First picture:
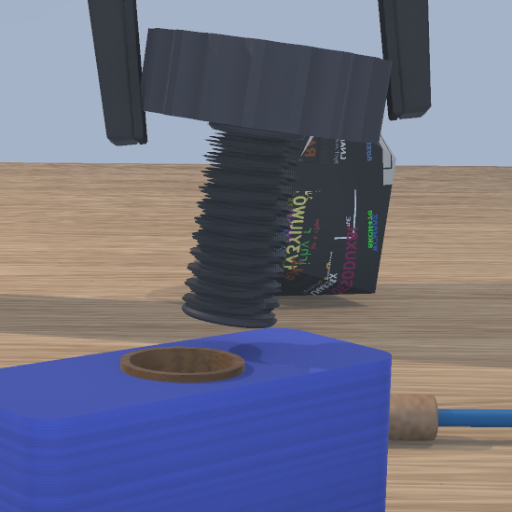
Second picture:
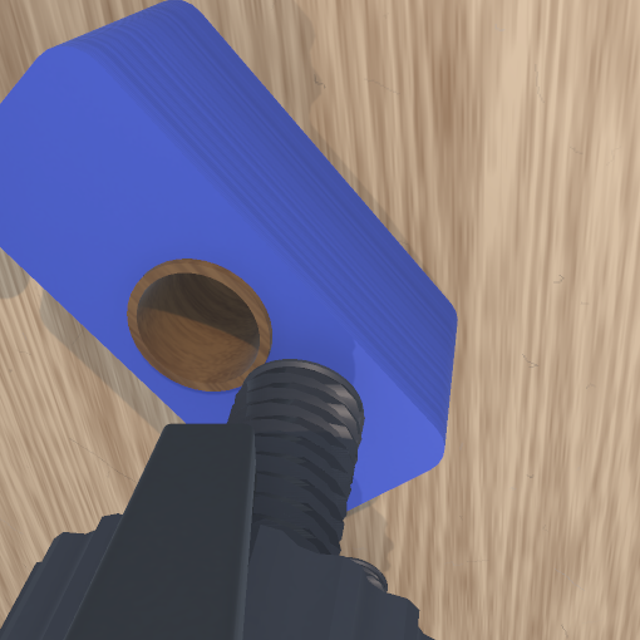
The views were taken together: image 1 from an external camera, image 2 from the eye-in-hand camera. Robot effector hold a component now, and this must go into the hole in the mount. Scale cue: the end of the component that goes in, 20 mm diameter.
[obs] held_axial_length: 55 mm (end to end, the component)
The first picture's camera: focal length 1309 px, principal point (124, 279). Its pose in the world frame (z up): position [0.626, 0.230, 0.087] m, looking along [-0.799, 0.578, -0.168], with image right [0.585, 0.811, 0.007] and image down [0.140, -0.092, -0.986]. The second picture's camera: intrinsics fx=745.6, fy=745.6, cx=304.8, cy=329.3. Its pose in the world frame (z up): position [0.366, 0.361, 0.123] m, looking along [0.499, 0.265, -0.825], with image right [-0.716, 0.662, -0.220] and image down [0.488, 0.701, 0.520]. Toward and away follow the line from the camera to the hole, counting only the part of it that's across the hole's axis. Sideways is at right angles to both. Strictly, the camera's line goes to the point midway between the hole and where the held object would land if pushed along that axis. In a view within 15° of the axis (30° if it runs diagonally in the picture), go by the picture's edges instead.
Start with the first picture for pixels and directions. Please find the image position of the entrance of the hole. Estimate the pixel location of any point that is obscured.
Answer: (182, 360)
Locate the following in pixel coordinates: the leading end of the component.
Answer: (228, 317)
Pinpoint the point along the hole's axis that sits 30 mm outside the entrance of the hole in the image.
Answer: (184, 202)
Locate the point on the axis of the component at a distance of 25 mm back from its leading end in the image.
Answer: (246, 195)
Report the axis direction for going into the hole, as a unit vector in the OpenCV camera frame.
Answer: [-0.01, 0.99, 0.17]
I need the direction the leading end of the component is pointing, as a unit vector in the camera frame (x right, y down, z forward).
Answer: [-0.14, 0.98, 0.15]
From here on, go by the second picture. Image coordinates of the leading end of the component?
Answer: (302, 403)
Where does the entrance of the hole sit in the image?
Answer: (197, 330)
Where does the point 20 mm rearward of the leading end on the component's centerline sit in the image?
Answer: (272, 509)
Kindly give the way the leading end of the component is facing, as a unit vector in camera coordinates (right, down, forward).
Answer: [0.19, -0.63, 0.76]
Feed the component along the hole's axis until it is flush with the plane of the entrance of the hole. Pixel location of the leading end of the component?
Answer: (308, 385)
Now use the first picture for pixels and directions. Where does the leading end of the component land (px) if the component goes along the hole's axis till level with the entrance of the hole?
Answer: (227, 341)
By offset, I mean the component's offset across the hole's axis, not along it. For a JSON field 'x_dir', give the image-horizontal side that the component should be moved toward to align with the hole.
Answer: left
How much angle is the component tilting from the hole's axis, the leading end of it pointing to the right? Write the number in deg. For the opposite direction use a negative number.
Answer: -7
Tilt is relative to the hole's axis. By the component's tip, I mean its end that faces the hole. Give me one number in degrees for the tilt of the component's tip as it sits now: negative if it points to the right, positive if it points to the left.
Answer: +7°
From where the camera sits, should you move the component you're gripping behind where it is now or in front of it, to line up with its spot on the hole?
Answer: In front
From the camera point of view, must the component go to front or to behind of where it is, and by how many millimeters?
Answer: To front, 17.5 mm
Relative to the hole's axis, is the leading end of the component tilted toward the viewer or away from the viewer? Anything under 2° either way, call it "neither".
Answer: neither
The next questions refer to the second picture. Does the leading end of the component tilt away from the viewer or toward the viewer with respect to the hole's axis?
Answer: toward
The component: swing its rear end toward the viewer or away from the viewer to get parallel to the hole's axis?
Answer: toward
